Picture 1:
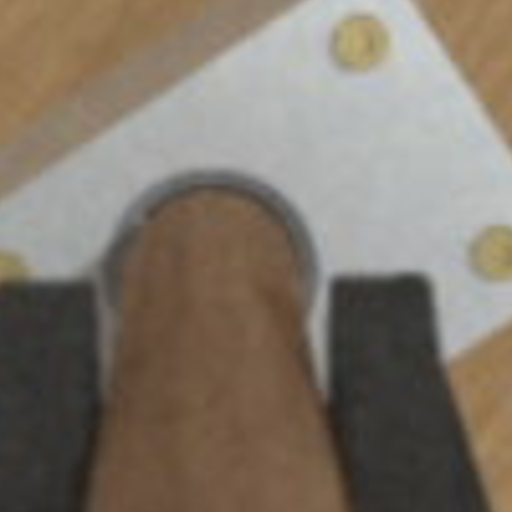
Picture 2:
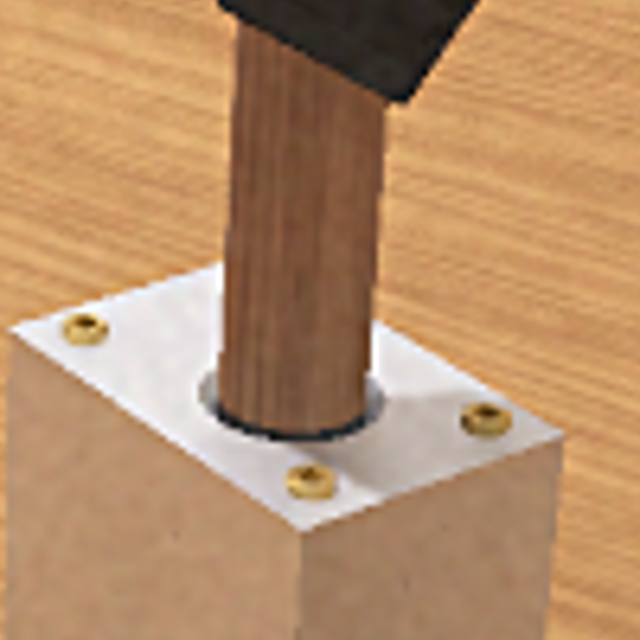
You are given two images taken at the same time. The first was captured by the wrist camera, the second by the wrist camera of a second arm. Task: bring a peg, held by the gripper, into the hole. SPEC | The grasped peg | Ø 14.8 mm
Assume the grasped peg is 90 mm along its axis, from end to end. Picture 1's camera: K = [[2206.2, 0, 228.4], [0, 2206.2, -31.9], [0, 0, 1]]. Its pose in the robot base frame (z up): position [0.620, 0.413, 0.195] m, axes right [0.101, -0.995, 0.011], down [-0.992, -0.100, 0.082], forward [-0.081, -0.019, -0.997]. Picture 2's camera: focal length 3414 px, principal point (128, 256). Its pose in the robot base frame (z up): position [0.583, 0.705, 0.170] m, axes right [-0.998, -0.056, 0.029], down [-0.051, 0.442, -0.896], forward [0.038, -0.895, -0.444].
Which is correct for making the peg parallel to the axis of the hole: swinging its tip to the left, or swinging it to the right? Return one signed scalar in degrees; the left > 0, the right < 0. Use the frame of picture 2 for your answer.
0
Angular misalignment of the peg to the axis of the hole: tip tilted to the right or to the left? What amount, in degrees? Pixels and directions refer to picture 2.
0°
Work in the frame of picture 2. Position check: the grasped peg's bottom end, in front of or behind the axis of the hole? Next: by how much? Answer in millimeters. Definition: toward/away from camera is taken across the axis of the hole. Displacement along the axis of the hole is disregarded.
In front, 0.1 mm
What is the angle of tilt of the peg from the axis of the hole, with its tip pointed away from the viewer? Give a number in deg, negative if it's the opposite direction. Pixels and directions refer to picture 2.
0
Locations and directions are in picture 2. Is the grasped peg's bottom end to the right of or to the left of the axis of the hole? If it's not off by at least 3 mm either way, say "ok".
ok
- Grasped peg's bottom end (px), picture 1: (209, 275)
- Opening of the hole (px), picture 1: (211, 274)
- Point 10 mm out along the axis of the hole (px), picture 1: (211, 302)
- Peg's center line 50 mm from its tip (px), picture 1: (214, 453)
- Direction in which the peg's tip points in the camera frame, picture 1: [-0.01, -0.09, 1.00]
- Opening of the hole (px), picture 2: (292, 396)
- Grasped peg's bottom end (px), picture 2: (292, 395)
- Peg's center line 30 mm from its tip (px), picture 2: (309, 116)
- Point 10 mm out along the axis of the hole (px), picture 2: (297, 306)
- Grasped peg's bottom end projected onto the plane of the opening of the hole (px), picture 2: (292, 396)
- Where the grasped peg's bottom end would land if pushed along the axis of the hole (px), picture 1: (209, 274)
